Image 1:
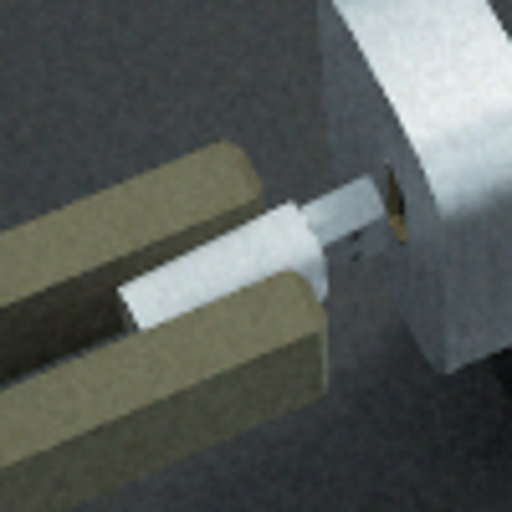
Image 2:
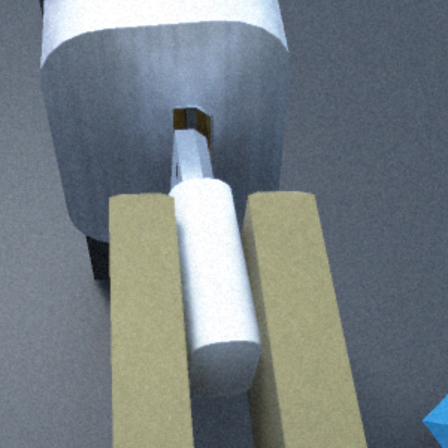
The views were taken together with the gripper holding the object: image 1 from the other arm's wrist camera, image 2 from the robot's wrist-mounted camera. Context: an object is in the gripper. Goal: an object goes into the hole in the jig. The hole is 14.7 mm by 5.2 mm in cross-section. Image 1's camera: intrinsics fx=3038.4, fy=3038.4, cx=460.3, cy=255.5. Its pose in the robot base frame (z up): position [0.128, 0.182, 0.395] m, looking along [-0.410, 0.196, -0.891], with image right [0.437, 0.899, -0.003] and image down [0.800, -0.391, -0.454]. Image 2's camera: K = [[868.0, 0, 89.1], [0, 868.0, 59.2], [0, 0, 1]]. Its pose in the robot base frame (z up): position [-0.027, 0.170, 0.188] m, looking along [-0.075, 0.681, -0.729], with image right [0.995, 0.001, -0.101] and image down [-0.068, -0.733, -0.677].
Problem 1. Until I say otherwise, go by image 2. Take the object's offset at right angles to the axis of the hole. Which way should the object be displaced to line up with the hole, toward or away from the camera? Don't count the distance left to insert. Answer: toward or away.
toward
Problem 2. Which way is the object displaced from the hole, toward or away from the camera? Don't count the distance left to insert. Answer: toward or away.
away
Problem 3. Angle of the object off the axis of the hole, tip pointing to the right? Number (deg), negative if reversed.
-3
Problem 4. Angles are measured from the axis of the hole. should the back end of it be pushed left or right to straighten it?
left
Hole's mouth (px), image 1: (396, 207)
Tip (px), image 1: (379, 214)
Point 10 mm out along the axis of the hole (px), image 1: (317, 241)
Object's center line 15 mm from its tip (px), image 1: (263, 272)
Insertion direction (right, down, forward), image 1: [0.90, -0.39, 0.20]
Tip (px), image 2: (187, 157)
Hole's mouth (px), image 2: (192, 139)
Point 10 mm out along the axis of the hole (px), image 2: (198, 198)
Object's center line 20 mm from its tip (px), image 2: (209, 284)
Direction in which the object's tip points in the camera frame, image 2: [-0.06, -0.74, 0.67]
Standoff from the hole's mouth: 1.8 mm
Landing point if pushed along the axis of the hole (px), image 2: (186, 147)
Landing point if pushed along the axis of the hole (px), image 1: (393, 208)
